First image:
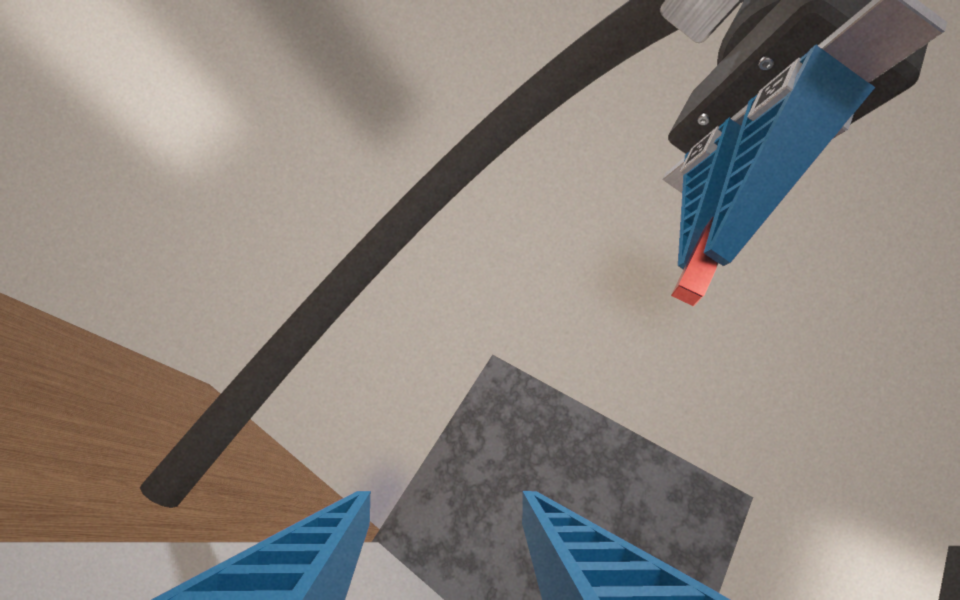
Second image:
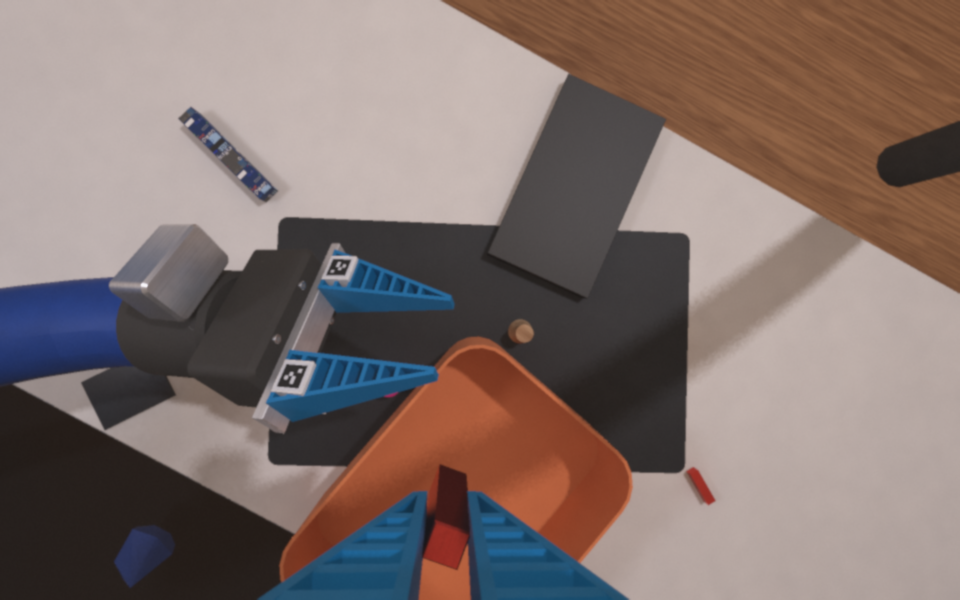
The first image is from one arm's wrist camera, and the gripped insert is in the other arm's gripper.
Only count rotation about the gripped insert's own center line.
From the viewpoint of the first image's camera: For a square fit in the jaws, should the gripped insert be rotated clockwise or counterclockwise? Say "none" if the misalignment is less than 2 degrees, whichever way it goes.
Clockwise
